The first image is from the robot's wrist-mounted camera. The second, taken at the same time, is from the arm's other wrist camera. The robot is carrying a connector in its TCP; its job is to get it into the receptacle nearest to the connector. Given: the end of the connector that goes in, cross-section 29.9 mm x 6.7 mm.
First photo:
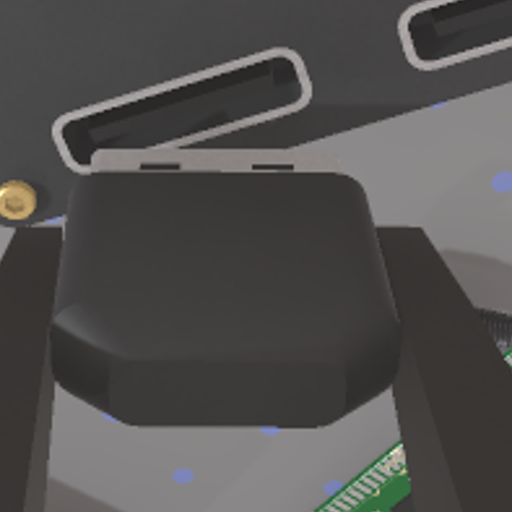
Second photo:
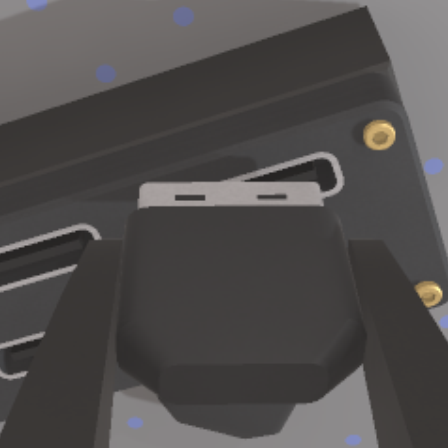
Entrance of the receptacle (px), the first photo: (180, 112)
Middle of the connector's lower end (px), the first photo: (214, 172)
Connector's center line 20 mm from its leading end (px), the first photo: (220, 269)
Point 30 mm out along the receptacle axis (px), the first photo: (185, 267)
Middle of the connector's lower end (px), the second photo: (229, 197)
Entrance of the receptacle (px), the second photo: (250, 196)
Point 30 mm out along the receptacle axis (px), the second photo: (262, 311)
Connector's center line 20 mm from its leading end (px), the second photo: (235, 280)
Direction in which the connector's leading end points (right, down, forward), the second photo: [-0.01, -0.55, 0.84]
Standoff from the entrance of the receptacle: 6.6 mm
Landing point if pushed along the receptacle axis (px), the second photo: (228, 175)
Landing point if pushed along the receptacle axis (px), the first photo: (212, 142)
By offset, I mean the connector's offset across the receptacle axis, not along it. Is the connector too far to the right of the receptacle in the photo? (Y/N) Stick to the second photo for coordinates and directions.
N
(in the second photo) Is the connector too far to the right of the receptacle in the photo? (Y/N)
N
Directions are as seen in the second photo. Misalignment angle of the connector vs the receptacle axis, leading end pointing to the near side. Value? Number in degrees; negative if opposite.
+4
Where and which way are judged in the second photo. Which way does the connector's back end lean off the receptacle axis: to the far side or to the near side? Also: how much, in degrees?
Far side, 4 deg
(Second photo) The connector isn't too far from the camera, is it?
No, it isn't.
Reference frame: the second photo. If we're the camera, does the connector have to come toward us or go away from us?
away from us
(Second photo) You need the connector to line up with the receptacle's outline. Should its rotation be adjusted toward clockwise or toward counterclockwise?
It should be adjusted toward counterclockwise.
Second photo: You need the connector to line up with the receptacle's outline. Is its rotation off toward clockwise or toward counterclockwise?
It's off toward clockwise.
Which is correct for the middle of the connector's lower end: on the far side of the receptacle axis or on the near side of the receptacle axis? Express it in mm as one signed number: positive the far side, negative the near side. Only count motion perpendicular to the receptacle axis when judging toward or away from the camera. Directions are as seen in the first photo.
+4.6
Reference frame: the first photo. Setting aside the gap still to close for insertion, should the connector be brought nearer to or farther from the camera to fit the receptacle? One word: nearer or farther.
nearer
